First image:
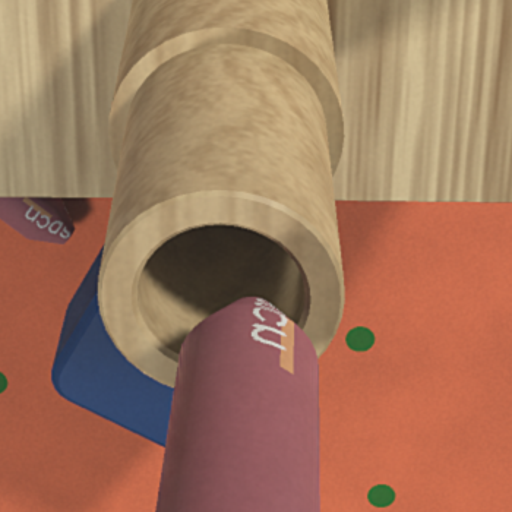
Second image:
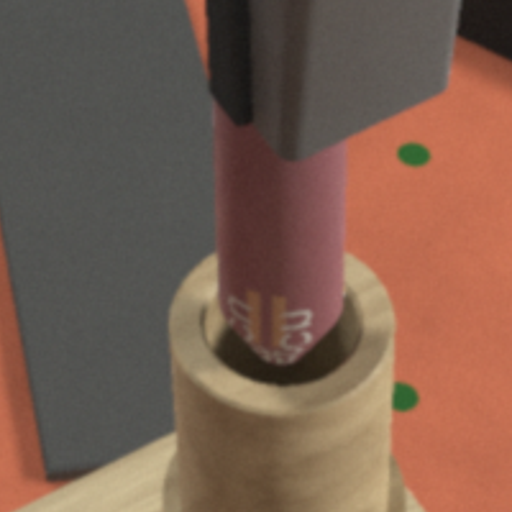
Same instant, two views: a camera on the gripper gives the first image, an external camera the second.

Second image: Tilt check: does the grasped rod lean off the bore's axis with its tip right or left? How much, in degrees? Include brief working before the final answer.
Tip at (280, 346)
20 mm back along its center line: (280, 210)
If it were straight, that would be at (279, 219)
The difference has a component of 1.2 px right
At about 10.57 px/mm, that's 1.2 / 10.57 = 0.1 mm
Its tail end leans asin(0.1 / 20) = 0° that way
Final answer: 0°
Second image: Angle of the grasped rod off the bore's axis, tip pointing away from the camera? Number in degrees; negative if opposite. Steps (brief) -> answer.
If it were straight, the grasped rod would be seen about 37° from end-on
It's seen about 40° from end-on
Its tail end leans 40 - 37 = 3° farther from the camera, so its tip points closer to the camera
Final answer: -3
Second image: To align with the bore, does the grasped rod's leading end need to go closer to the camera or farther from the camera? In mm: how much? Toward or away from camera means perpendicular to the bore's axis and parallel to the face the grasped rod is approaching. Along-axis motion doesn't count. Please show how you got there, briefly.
The second image: tip at (280, 346), bore at (281, 320)
The first image: tip at (251, 318), bore at (220, 299)
Let g be the gap along the axis, d the offset away from the second image's camera, and s the offset to the right in the second image
s ≈ -0.1 mm
In the second image it looks -2.6 mm out along the axis: 0.61 g + 0.8 d = -2.6
In the first image it looks 1.6 mm out along the axis: 0.58 g - 0.41 d - 0.71 s = 1.6
Solving: g = 0.2 mm, d = -3.4 mm
Final answer: 3.4 mm farther
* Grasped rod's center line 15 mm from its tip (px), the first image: (244, 422)
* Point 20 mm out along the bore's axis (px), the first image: (216, 448)
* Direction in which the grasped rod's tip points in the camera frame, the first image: [0.08, -0.36, 0.93]
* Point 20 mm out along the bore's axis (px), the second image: (280, 193)
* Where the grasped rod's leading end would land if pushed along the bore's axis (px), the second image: (280, 347)
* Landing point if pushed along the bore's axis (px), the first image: (251, 317)
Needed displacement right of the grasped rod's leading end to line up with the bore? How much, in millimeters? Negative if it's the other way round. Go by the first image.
-2.9
